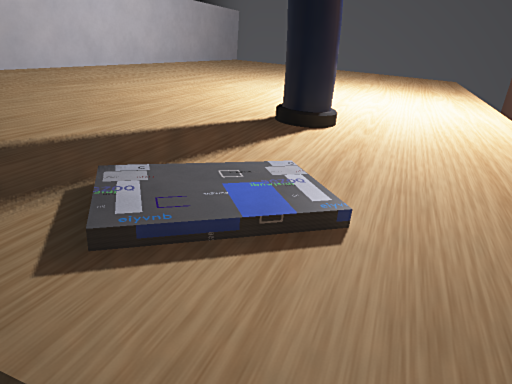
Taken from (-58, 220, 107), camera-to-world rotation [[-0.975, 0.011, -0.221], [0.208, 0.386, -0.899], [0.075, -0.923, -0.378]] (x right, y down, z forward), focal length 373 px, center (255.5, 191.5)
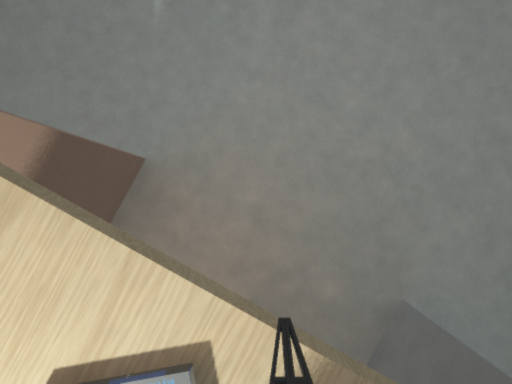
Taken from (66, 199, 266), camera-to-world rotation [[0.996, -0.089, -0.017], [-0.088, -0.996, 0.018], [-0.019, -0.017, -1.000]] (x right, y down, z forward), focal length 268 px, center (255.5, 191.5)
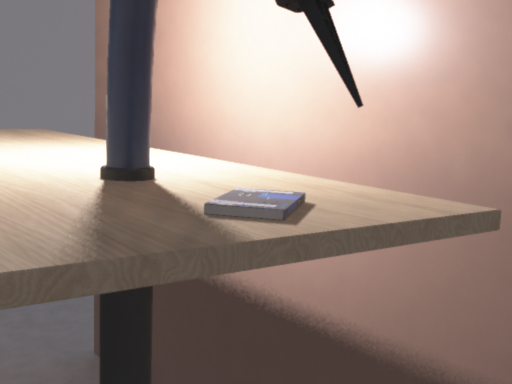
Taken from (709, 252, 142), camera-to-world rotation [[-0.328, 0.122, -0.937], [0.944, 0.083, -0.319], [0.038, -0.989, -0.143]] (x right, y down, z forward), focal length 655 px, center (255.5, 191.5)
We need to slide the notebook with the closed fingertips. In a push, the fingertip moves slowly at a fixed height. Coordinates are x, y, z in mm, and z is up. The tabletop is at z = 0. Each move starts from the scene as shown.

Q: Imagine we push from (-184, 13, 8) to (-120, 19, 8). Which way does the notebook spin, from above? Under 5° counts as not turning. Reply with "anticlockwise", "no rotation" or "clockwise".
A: clockwise

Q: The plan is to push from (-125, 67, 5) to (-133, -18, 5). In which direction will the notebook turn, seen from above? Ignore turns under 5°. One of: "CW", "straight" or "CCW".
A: CCW

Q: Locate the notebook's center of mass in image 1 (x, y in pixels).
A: (215, 194)

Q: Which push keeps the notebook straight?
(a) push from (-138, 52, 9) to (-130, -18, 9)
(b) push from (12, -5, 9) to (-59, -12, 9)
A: (b)

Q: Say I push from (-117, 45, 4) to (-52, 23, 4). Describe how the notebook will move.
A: It slides, and turns clockwise by about 15° (seen from above).

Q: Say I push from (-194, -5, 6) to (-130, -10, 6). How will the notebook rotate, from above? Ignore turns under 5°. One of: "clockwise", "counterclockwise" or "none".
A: none

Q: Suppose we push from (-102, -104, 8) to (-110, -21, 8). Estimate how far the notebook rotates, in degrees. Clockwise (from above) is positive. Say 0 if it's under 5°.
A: 19

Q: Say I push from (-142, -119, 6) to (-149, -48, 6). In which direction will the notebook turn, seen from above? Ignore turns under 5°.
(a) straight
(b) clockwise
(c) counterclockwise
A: b

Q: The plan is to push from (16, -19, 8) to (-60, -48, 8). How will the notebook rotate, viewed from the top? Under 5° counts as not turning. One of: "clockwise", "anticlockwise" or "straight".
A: clockwise

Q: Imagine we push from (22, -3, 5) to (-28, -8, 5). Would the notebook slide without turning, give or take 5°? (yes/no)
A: yes

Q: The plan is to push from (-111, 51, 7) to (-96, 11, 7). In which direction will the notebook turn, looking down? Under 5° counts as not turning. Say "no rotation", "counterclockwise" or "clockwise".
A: no rotation

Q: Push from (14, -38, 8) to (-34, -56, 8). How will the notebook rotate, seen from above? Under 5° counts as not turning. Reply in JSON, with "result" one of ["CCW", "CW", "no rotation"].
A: {"result": "CW"}
